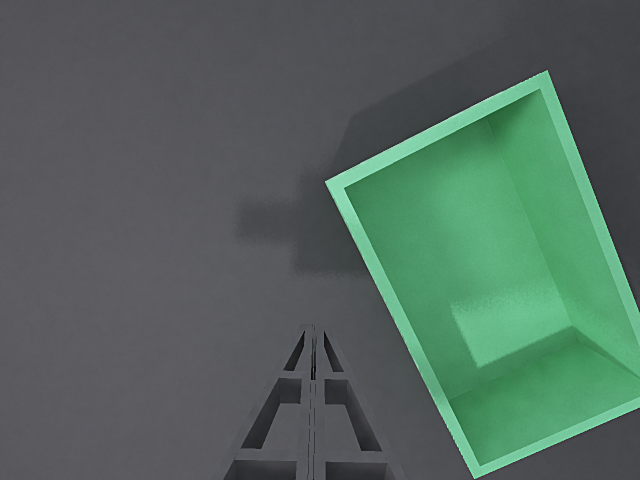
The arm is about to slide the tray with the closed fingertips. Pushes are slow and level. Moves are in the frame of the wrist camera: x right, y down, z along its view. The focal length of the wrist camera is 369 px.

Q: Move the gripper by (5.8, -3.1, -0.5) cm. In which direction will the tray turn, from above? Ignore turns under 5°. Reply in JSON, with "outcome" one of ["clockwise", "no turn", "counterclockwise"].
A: {"outcome": "clockwise"}

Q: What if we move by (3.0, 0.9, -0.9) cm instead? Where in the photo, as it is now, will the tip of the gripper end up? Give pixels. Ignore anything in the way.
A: (402, 363)
